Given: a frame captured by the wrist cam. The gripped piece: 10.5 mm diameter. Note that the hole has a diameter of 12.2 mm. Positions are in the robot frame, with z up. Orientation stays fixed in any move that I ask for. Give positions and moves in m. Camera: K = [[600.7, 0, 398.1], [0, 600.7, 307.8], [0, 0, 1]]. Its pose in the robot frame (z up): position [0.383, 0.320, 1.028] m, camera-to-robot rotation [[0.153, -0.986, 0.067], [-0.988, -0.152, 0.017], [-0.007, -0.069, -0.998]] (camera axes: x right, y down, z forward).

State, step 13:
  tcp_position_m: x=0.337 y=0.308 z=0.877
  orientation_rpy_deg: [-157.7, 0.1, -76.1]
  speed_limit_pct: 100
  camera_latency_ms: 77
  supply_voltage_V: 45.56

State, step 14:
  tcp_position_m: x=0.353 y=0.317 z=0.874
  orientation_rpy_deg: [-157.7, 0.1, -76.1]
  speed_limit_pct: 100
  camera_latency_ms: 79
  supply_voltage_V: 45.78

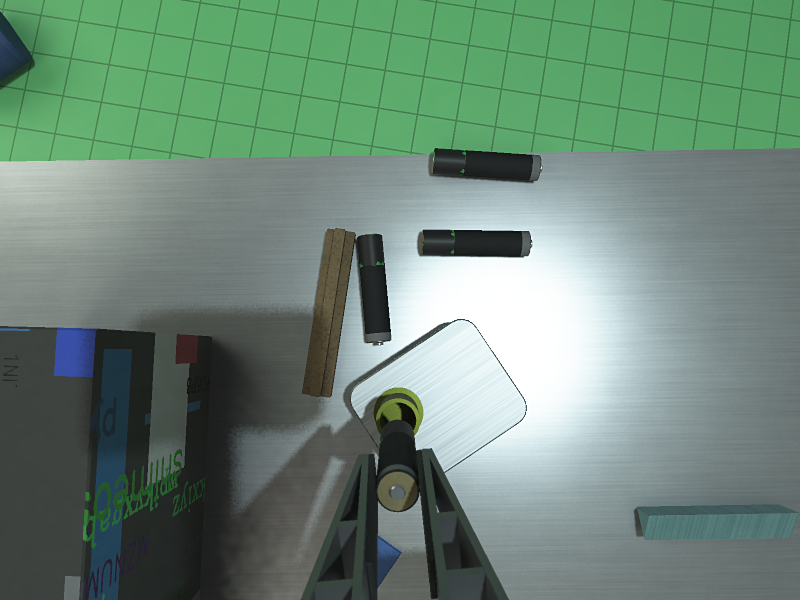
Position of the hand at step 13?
x=0.337 y=0.308 z=0.877
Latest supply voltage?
45.78 V
